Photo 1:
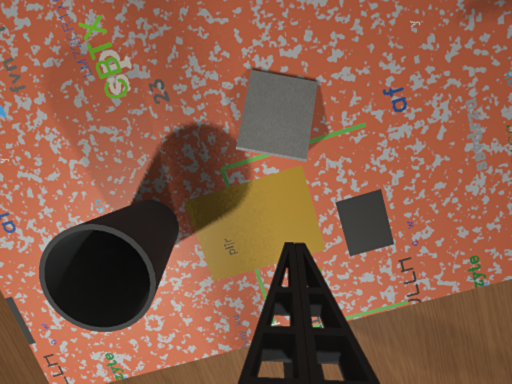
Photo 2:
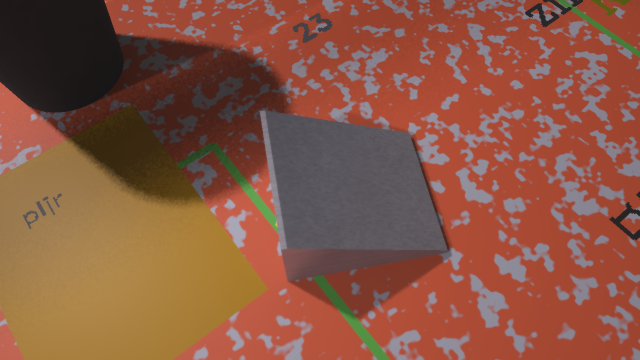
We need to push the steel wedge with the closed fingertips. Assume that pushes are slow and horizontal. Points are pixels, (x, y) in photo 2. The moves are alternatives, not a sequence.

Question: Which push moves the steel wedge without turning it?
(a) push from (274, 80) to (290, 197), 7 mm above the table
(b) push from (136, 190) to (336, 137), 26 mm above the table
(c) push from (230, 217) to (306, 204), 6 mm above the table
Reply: (c)

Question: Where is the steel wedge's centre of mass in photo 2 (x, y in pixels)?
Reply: (332, 193)

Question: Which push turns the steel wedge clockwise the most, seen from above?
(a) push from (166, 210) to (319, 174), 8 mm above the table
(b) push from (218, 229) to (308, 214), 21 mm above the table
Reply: (a)
